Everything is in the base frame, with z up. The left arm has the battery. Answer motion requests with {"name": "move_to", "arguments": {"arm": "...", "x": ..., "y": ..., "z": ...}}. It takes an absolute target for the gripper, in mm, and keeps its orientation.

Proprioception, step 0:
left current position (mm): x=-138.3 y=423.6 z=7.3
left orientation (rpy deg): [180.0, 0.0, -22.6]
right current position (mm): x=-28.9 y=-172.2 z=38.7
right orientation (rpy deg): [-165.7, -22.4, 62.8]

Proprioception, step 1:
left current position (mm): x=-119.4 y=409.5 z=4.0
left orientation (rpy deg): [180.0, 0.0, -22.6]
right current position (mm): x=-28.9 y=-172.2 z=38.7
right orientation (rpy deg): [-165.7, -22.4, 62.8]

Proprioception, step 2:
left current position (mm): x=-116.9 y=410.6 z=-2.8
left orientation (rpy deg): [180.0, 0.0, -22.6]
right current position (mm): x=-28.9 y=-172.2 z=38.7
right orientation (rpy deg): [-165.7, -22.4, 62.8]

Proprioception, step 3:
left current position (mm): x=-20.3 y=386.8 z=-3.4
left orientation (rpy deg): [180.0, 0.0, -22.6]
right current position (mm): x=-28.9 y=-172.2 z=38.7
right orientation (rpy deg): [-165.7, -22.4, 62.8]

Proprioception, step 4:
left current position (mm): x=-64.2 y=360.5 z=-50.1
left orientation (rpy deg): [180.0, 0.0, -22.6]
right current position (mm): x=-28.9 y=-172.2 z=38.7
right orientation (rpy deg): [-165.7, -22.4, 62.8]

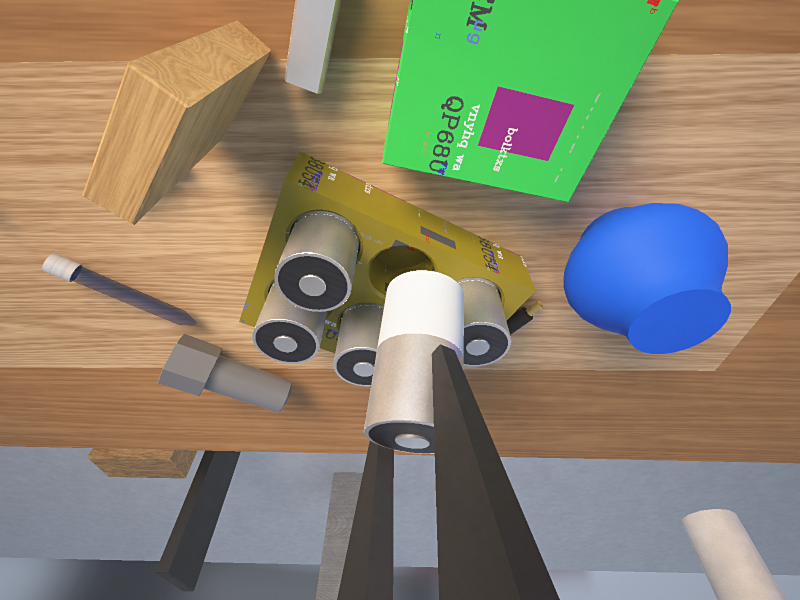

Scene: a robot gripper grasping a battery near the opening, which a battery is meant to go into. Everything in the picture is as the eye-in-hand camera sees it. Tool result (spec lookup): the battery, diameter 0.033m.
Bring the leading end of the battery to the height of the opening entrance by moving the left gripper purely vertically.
{"name": "move_to", "arguments": {"arm": "left", "x": -64.2, "y": 360.5, "z": -83.9}}
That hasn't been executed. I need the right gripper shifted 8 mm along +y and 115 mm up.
{"name": "move_to", "arguments": {"arm": "right", "x": -28.9, "y": -164.2, "z": 153.7}}
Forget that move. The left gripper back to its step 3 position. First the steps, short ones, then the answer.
Now at x=-64.2 y=360.5 z=-50.1
Move by x=43.9 y=26.3 z=46.7
x: -64.2 + 43.9 = -20.3
y: 360.5 + 26.3 = 386.8
z: -50.1 + 46.7 = -3.4
Answer: {"name": "move_to", "arguments": {"arm": "left", "x": -20.3, "y": 386.8, "z": -3.4}}
